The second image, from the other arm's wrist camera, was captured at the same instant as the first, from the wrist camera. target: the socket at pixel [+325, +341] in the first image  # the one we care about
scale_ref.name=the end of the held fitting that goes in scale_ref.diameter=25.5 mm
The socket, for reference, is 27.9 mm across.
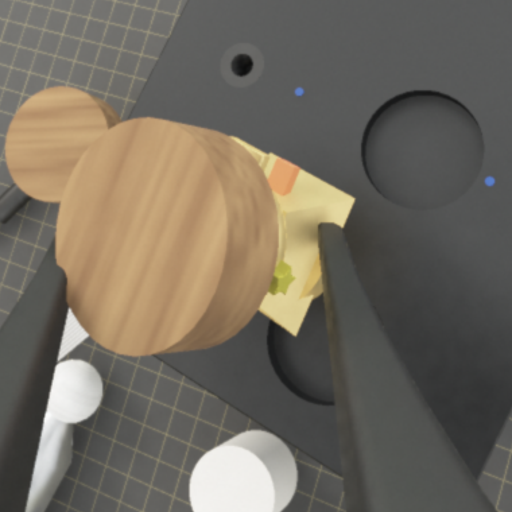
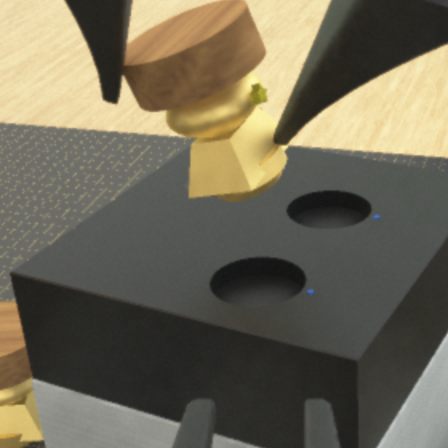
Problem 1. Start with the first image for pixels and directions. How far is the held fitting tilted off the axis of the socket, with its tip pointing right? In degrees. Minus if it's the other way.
19

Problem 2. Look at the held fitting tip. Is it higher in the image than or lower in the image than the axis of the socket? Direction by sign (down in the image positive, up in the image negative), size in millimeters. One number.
-21.6

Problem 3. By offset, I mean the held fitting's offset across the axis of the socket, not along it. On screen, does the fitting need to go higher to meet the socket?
No
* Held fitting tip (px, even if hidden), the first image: (299, 242)
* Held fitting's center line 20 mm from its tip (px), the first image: (242, 239)
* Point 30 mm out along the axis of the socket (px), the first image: (292, 352)
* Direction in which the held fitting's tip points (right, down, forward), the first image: [0.60, 0.15, 0.78]
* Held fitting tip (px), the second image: (251, 184)
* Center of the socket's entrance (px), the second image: (258, 280)
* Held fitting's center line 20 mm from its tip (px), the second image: (224, 125)
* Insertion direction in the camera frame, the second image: [0.03, 0.86, 0.51]
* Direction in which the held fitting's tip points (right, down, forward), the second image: [0.36, 0.80, 0.49]
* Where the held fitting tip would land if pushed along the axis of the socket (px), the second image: (255, 244)
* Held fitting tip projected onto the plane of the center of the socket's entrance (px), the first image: (320, 245)

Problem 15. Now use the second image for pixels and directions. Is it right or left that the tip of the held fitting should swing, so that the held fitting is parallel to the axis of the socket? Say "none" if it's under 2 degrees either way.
Left

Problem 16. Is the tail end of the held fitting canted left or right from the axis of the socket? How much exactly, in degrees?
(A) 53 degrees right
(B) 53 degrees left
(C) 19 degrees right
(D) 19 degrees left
D
